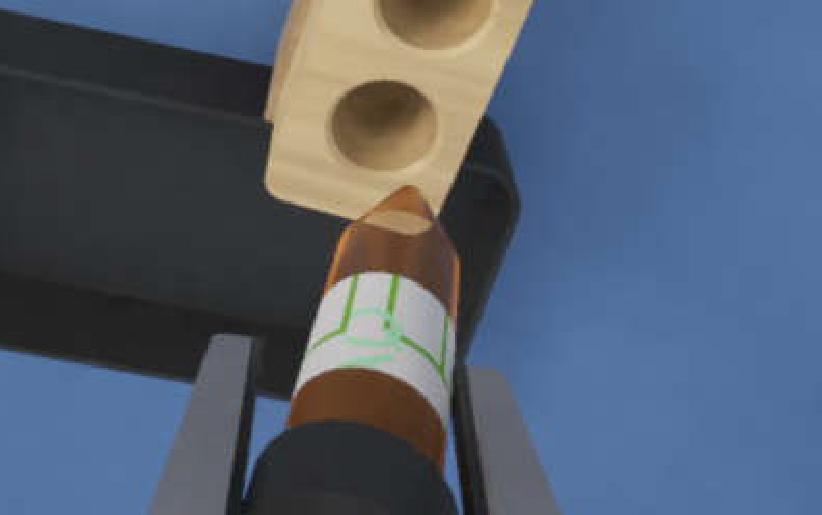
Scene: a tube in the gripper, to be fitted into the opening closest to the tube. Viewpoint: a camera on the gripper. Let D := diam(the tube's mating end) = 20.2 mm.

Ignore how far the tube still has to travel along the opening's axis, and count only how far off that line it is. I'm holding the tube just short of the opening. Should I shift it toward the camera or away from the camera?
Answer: I should shift it away from the camera.
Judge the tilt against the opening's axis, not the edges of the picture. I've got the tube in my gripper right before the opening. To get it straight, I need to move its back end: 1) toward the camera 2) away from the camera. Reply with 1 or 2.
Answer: 2
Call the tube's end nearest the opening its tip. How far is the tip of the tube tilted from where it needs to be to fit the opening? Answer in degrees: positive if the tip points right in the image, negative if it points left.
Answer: +10°
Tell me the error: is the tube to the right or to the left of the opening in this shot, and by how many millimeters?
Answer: To the right, 4.2 millimeters
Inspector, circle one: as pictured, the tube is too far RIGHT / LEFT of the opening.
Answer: Right
